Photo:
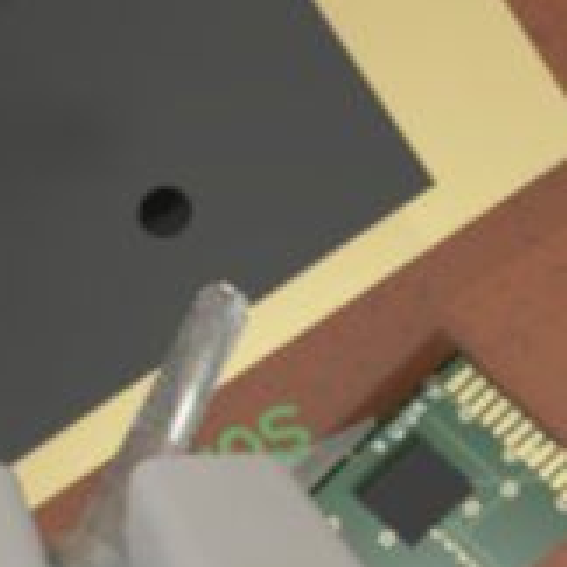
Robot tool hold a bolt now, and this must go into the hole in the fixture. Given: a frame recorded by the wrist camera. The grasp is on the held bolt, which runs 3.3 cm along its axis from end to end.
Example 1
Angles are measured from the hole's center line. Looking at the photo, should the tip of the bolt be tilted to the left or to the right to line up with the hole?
To the left.

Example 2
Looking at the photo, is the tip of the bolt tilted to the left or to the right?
To the right.

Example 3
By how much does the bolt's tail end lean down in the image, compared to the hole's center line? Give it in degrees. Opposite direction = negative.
14

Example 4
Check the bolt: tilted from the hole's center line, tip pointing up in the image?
yes

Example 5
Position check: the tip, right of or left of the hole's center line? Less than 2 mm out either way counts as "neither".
neither

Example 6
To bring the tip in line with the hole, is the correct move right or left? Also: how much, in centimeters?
right, 0.05 cm
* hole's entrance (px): (165, 211)
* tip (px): (224, 304)
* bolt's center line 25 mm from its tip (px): (113, 525)
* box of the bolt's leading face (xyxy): [198, 282, 251, 327]
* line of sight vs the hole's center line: 25°
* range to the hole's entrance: 15.0 cm
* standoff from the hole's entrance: 1.97 cm
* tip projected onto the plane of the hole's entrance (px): (159, 212)
